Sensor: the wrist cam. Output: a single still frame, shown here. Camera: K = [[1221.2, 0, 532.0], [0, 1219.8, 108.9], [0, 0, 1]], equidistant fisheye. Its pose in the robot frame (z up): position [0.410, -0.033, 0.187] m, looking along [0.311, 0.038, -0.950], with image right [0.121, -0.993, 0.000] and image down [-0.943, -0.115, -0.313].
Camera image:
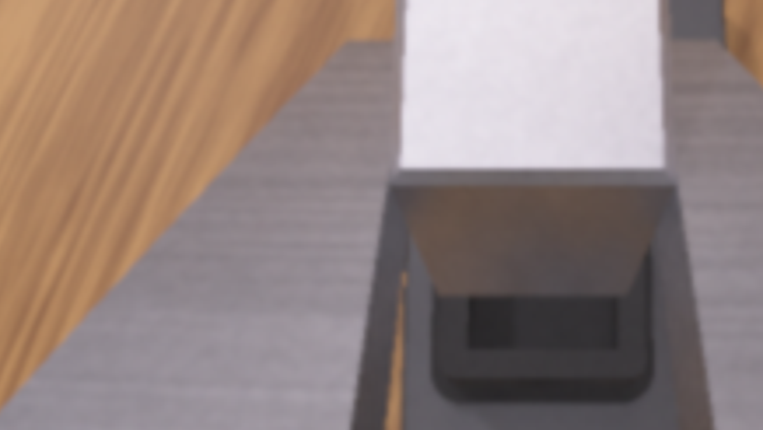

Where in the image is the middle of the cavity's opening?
(543, 276)

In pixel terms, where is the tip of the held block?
(532, 205)

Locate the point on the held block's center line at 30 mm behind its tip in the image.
(532, 89)

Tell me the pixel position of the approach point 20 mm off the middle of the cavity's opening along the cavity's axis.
(544, 240)

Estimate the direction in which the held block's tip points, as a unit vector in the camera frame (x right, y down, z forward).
[0.00, 0.31, 0.95]

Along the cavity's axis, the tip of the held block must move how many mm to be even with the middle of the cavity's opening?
Can't tell exactly when looking along the axis: roughly 36 to 51 mm. A side view would settle it.

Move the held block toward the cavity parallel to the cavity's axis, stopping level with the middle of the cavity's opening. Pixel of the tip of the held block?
(532, 287)

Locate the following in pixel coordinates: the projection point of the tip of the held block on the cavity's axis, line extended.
(546, 190)

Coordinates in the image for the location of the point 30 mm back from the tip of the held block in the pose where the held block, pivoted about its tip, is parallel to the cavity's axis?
(532, 89)

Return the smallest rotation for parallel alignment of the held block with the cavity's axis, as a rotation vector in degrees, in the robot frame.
[0, 0, 0]

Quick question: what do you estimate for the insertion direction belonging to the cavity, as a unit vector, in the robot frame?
[0.00, 0.00, -1.00]

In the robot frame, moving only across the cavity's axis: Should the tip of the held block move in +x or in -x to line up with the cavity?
+x

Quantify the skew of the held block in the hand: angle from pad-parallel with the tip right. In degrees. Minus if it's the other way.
0.0

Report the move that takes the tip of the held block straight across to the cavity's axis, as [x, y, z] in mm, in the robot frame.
[1.5, -1.1, 0.0]

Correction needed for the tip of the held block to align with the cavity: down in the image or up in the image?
up

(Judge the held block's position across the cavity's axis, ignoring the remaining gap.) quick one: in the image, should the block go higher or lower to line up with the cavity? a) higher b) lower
a

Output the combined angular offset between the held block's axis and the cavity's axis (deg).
0.0°
